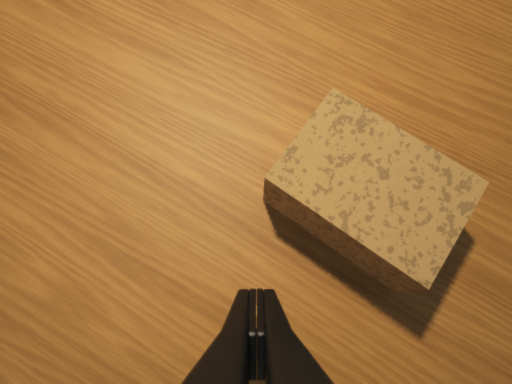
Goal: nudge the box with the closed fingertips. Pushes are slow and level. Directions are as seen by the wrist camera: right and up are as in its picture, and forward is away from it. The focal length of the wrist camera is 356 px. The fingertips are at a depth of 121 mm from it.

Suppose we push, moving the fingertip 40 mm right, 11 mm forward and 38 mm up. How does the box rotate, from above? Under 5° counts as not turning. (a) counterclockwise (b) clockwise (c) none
c

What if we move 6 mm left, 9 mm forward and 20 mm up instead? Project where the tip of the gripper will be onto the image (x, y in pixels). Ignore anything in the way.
(241, 243)
